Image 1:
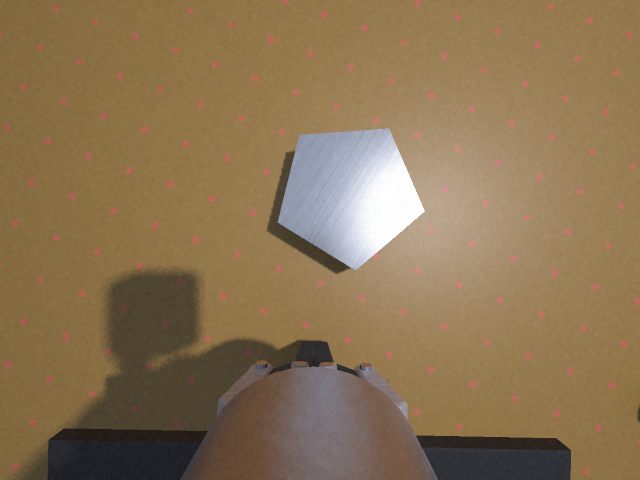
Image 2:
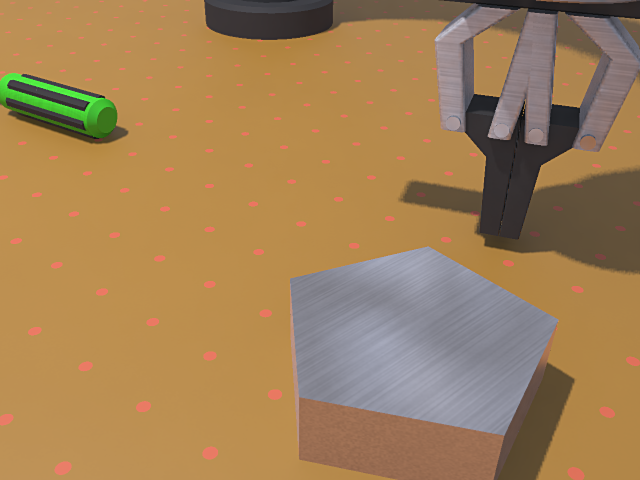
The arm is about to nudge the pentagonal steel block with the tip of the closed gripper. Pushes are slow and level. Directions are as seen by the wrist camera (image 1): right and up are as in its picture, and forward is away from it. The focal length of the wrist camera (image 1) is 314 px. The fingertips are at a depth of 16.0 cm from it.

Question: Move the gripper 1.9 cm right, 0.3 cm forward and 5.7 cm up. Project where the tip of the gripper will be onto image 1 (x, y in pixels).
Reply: (351, 247)

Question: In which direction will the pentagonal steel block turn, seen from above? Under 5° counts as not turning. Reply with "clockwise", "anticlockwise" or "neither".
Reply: anticlockwise
